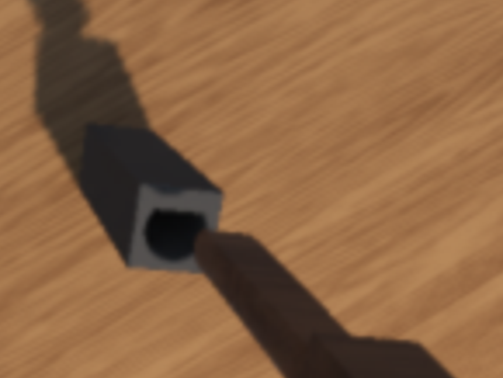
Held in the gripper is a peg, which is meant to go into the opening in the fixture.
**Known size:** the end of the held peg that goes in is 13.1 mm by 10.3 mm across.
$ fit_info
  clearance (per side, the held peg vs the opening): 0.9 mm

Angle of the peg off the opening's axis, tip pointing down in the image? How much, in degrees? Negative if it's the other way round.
0

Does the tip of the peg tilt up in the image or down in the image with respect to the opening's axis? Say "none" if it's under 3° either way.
none

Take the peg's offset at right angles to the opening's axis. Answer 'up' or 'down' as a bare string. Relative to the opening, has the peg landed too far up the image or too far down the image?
up

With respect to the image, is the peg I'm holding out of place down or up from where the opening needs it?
up

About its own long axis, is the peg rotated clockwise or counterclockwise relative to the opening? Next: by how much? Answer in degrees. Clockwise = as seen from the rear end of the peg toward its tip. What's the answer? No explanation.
0°

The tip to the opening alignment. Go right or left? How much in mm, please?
2.4 mm left

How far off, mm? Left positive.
-2.4 mm
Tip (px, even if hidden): x=222, y=247
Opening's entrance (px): x=176, y=230
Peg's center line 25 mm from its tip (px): x=268, y=298
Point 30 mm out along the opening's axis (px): x=218, y=282
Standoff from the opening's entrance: 23.3 mm
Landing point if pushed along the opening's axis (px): x=189, y=210
